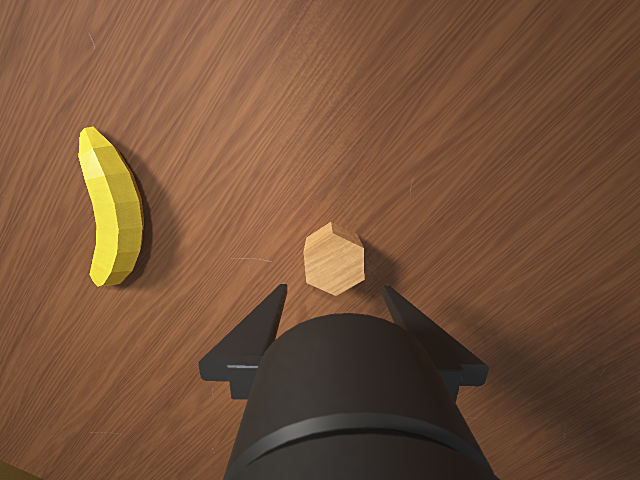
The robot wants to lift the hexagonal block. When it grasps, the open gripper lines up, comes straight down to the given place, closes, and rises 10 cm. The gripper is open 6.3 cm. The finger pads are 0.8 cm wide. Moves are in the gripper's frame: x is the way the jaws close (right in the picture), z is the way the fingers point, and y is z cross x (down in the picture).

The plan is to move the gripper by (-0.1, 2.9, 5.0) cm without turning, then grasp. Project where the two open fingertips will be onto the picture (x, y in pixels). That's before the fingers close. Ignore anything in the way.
(294, 289) and (364, 290)

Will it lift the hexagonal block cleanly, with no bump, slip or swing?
No.

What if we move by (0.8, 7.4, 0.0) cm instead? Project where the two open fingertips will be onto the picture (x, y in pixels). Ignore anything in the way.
(300, 375) and (383, 377)

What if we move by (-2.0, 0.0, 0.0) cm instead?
(256, 288) and (351, 289)
